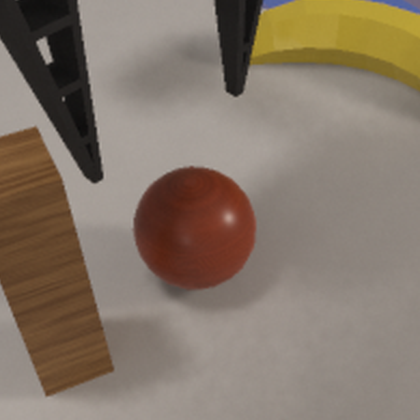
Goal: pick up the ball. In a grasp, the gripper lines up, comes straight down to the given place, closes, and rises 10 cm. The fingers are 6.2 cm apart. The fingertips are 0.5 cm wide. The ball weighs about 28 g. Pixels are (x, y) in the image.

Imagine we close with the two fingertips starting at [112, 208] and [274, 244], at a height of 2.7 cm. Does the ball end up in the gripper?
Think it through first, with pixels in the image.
Way in: clear.
The fingers overlap it by 1.8 cm from their tips.
Width at the pads: 4.2 cm
Once gripped, the pads press on it about 10° from head-on.
Weight: about 28 g
Center of mass: [195, 228], 0.4 cm horizontally from the middle of where it's gripped
The pads can hold that.
Answer: Yes
